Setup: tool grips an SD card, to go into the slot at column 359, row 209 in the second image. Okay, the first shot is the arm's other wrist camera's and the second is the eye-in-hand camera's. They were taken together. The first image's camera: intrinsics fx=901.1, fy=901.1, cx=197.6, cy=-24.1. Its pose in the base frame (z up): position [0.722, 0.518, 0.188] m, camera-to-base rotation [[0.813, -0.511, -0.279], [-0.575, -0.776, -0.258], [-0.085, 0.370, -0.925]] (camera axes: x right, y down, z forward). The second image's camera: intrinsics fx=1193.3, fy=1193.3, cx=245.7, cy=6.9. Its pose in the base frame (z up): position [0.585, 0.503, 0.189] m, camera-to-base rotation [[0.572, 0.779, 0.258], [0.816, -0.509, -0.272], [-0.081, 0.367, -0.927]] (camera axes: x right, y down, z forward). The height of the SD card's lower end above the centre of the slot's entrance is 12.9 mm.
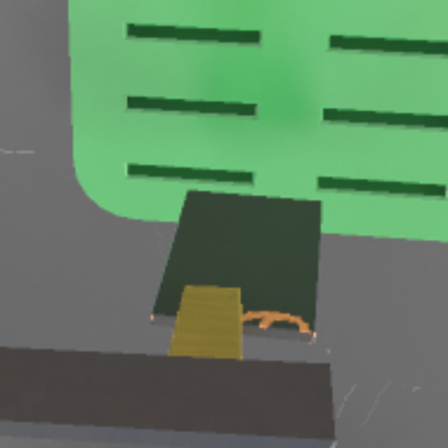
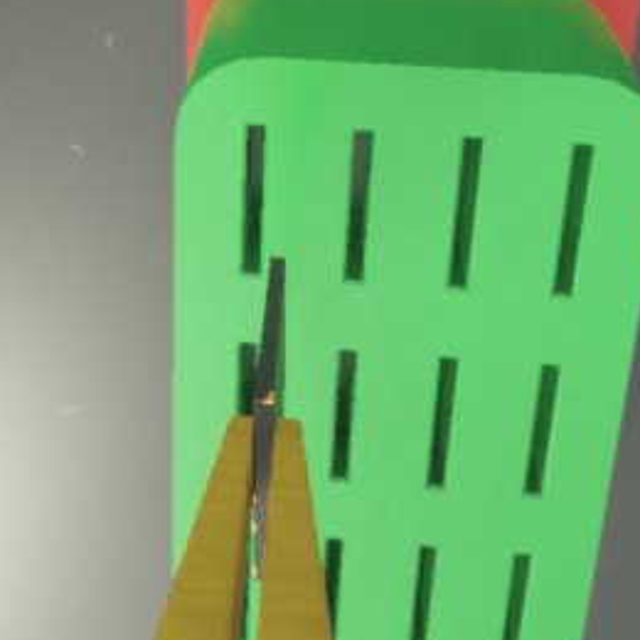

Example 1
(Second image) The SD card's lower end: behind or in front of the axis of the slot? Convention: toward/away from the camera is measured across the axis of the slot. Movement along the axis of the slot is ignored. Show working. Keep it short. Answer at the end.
The second image: leading end at [277, 334], slot at [359, 209]
The first image: leading end at [254, 199], slot at [190, 107]
Let g be the gap along the axis, d the offset away from the second image's camera, and s the offset to the right in the second image
s ≈ -10.6 mm
In the second image it looks 16.9 mm out along the axis: 0.52 g + 0.85 d + 0.05 s = 16.9
In the first image it looks 14.0 mm across the axis (right is positive): 0.99 d - 0.15 s = 14.0
Solving: g = 13.0 mm, d = 12.5 mm
Answer: Behind
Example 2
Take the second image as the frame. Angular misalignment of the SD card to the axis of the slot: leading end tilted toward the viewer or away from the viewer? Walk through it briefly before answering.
If it were straight, the SD card would be seen about 37° from end-on
It's seen about 33° from end-on
Its back end leans 37 - 33 = 4° toward the viewer, so its leading end points away from the viewer
Answer: Away
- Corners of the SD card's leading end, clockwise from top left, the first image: [187, 188], [322, 200], [322, 210], [188, 198]
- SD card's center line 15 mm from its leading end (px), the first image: [244, 253]
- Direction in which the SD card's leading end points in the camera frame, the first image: [0.16, -0.36, 0.92]
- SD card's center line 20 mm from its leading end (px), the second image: [269, 426]
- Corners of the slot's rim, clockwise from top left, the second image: [355, 131], [374, 133], [363, 282], [345, 281]
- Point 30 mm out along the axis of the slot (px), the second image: [361, 341]
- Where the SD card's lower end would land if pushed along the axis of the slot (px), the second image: [282, 279]
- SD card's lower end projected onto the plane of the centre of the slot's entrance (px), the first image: [256, 159]
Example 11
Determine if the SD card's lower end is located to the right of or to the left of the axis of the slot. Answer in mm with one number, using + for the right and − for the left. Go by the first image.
+13.3
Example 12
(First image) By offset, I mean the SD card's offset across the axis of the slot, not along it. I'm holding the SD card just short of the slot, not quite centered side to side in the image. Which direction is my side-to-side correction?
Leftward.
